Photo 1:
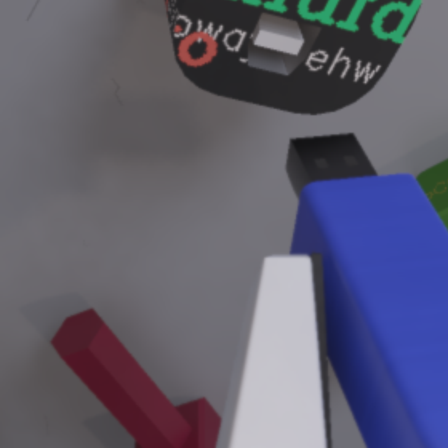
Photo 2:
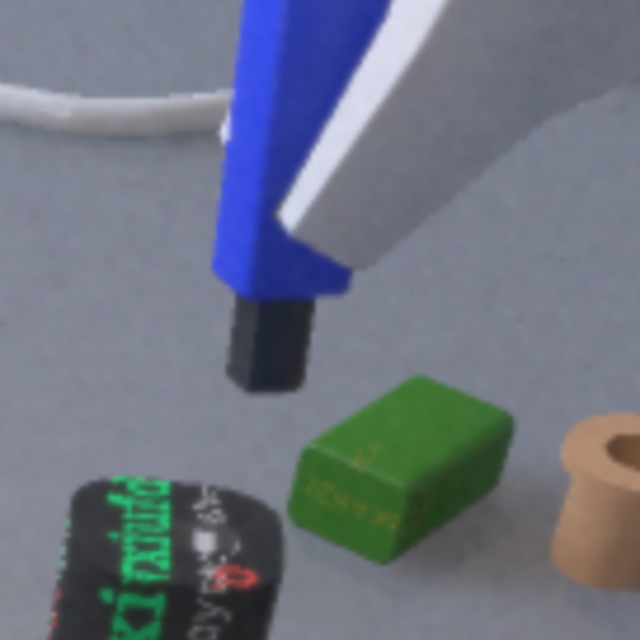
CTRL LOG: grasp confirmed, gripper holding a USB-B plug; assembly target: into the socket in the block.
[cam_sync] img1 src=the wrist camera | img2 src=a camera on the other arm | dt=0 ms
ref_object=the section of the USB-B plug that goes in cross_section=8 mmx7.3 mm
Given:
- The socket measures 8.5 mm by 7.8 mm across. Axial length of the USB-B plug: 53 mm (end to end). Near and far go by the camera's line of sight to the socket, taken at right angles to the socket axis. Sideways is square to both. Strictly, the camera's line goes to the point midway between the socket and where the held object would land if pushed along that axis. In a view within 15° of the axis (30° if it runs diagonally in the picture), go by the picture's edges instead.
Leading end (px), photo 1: (316, 159)
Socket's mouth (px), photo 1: (279, 45)
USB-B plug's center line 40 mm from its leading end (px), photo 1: (443, 405)
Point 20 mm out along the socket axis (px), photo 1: (309, 138)
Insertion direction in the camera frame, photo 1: [-0.07, -0.75, 0.65]
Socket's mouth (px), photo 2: (206, 536)
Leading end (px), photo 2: (265, 384)
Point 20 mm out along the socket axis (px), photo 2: (239, 382)
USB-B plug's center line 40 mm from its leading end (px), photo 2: (312, 34)
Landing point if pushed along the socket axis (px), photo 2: (233, 530)
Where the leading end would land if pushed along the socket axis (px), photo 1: (288, 71)

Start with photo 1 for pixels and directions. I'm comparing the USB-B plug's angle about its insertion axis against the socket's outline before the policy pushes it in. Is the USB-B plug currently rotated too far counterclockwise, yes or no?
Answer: Yes.

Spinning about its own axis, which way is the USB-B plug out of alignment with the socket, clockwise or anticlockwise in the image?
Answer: It's out anticlockwise.

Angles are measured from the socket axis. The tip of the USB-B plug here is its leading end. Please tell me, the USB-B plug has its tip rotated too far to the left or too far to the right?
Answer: Too far to the left.

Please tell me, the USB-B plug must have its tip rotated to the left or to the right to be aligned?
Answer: To the right.

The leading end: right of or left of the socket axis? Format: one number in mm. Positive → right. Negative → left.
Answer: +0.1

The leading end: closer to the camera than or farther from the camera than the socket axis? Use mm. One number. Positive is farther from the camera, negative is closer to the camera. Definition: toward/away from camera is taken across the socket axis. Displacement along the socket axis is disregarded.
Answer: +4.4

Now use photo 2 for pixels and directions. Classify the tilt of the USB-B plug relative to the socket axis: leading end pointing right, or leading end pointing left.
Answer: Right
